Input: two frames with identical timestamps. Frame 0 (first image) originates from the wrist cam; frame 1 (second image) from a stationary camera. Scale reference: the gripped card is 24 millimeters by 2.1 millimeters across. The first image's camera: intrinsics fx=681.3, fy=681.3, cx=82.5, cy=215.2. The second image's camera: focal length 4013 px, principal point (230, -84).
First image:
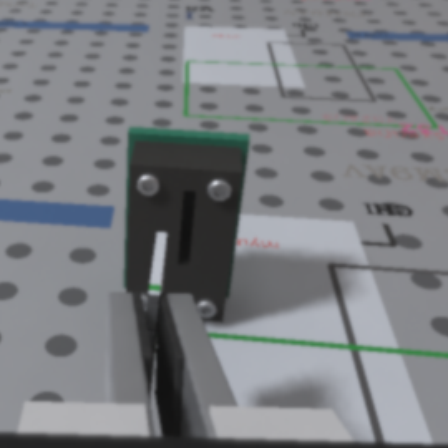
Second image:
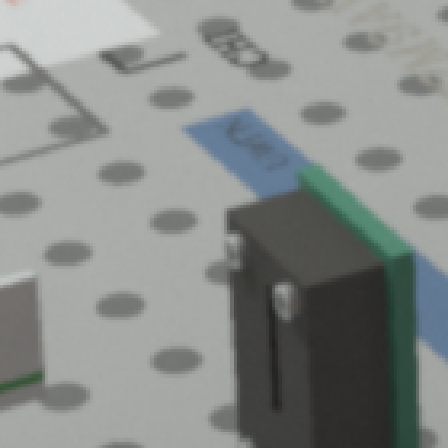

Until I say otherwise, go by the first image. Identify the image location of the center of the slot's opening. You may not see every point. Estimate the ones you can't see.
(186, 229)

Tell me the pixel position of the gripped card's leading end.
(158, 275)

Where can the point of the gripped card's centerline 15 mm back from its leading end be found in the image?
(153, 318)

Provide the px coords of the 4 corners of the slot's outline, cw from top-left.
(183, 190), (196, 191), (189, 265), (177, 264)

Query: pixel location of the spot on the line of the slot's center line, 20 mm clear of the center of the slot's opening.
(183, 270)

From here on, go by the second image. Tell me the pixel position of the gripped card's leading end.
(39, 333)

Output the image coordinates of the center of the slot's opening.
(273, 351)

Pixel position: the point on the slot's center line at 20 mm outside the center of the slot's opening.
(168, 382)

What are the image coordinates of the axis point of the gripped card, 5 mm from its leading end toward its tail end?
(12, 341)

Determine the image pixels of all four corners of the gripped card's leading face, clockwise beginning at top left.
(32, 269), (37, 275), (46, 397), (41, 391)

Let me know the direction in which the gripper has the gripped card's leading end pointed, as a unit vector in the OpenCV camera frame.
[0.90, -0.23, 0.38]

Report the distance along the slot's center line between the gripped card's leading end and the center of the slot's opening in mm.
40.3 mm

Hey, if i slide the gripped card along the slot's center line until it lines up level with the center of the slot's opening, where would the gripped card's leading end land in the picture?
(255, 270)

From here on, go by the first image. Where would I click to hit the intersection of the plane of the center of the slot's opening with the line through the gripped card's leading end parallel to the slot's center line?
(169, 188)

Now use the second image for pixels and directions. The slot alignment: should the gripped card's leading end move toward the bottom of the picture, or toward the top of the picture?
down

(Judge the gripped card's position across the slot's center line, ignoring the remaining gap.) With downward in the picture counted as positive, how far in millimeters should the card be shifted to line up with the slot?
+14.0 mm

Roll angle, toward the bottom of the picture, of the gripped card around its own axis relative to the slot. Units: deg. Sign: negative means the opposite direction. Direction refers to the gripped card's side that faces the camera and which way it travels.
1

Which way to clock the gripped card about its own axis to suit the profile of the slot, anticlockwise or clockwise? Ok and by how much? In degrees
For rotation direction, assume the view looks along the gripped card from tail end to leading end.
1° anticlockwise
